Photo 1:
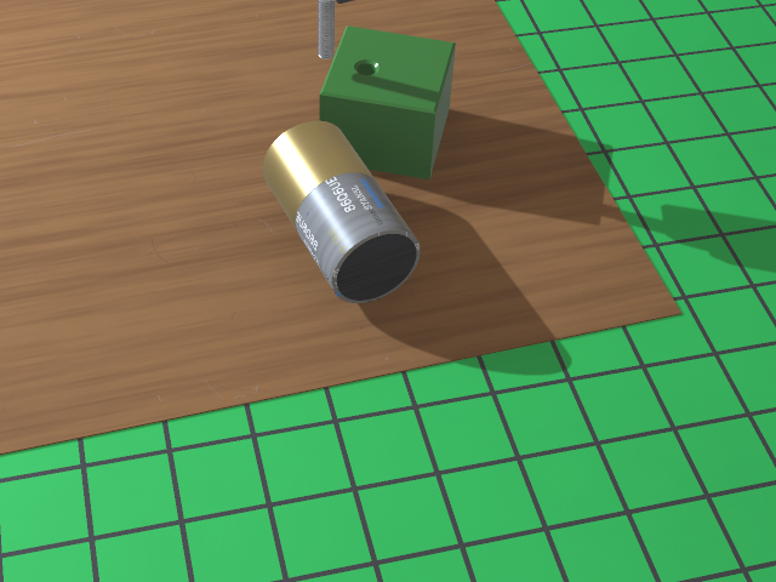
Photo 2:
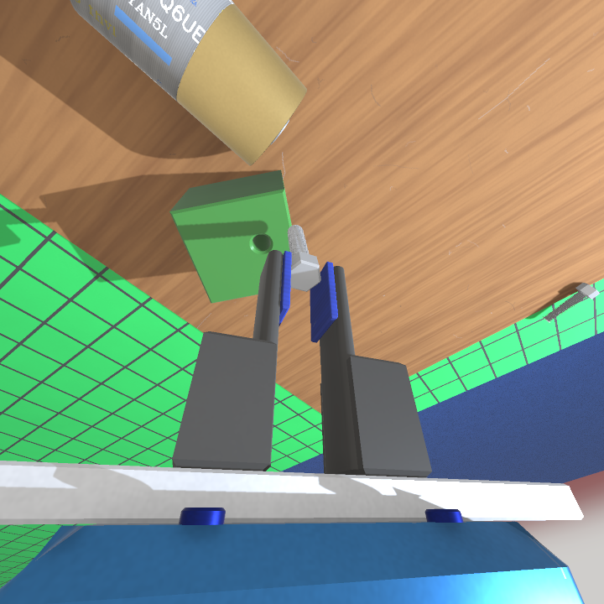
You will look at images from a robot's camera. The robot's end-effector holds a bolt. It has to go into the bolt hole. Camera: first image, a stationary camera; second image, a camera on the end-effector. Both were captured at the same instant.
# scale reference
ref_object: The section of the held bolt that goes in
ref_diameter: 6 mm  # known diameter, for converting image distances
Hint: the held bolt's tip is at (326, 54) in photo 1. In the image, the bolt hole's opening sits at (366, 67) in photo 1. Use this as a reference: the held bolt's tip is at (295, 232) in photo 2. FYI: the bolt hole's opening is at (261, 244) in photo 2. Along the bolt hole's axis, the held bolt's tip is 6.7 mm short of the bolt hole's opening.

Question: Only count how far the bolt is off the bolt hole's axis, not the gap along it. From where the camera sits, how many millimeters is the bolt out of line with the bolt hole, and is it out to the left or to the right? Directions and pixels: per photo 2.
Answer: 13.4 mm, to the right
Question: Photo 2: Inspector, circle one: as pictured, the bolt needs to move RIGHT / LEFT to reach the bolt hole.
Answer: Left
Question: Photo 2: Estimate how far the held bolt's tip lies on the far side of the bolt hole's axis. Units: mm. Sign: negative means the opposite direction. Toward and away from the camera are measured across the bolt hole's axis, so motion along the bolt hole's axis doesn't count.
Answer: -7.2
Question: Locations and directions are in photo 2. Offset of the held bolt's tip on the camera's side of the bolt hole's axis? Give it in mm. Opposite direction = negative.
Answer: 7.2
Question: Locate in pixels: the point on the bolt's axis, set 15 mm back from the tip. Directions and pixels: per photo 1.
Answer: (326, 20)
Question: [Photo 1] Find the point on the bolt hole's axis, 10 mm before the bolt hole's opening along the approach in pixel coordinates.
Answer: (367, 45)
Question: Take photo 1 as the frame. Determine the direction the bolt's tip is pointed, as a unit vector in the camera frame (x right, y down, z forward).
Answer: [-0.04, 0.67, 0.74]
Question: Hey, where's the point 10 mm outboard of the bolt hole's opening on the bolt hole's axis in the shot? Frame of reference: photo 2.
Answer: (260, 255)
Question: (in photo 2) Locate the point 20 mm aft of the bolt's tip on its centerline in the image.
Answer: (300, 257)
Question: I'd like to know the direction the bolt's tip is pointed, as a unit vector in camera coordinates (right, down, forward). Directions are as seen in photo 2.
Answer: [-0.09, -0.58, 0.81]
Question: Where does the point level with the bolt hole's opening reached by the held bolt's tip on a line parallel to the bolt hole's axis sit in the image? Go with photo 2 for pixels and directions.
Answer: (293, 225)
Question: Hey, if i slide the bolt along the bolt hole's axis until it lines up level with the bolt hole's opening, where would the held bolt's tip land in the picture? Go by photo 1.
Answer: (326, 69)
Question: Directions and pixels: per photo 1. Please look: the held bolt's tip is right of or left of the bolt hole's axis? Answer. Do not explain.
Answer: Left
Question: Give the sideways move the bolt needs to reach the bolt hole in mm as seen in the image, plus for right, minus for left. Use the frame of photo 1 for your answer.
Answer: +15.0 mm
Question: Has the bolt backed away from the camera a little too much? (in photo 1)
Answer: No
